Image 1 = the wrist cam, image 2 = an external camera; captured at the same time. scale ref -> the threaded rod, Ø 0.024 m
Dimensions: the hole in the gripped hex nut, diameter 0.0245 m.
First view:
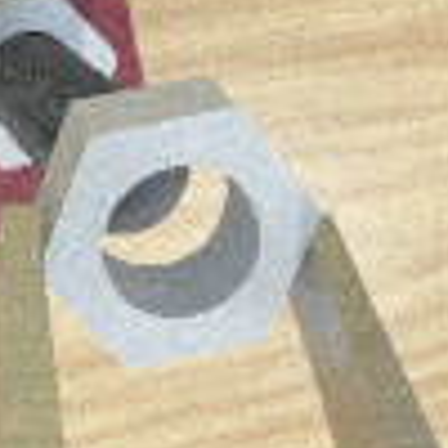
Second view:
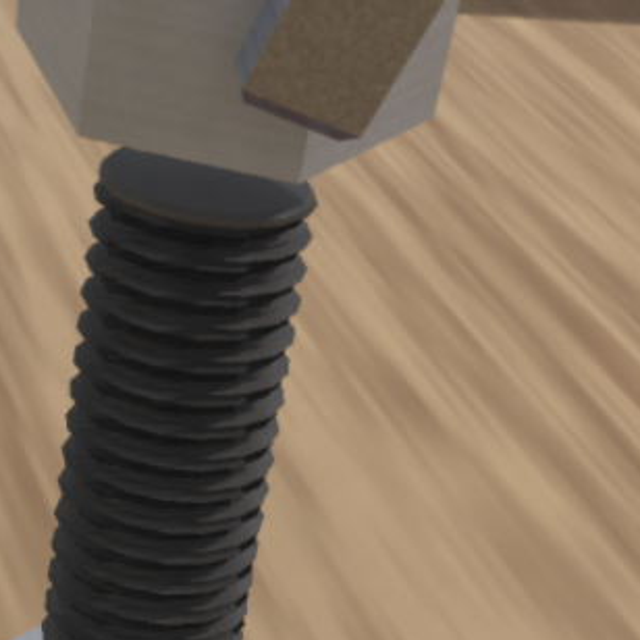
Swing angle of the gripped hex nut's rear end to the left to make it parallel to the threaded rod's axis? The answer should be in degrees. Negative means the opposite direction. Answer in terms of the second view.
1

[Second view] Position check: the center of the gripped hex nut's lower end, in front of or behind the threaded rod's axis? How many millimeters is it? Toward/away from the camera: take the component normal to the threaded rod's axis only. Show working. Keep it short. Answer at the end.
The second view: leading end at (222, 74), threaded rod at (208, 175)
The first view: leading end at (155, 197), threaded rod at (132, 175)
Let g be the gap along the axis, d the offset away from the second view's camera, and s the offset to the right in the second view
s ≈ 0.0 mm
In the second view it looks 10.3 mm out along the axis: 0.95 g + 0.33 d = 10.3
In the first view it looks 5.3 mm out along the axis: 0.49 g + 0.74 d + 0.46 s = 5.3
Solving: g = 10.8 mm, d = 0.0 mm
Final answer: 0.0 mm

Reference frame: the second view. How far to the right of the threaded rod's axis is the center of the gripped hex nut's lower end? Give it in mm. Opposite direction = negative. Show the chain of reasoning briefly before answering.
Leading end at (222, 74), threaded rod at (208, 175)
Gap along the axis ≈ 10.9 mm
Pushed straight on, it lands at (208, 175)
Its miss has a component of 0.1 px to the left
Scale that way ≈ 9.48 px/mm
Offset = 0.1 / 9.48 = 0.0 mm
Final answer: 0.0

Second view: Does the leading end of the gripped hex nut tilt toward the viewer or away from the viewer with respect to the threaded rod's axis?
Away
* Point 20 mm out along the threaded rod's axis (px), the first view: (176, 217)
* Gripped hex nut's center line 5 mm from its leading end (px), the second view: (229, 30)
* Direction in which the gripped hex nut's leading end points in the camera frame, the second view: [-0.13, 0.76, 0.64]
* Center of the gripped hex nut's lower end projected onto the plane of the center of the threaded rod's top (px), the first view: (132, 175)

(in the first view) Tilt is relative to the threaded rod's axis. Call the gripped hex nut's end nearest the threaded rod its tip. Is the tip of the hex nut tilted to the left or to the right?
The tip is tilted to the right.
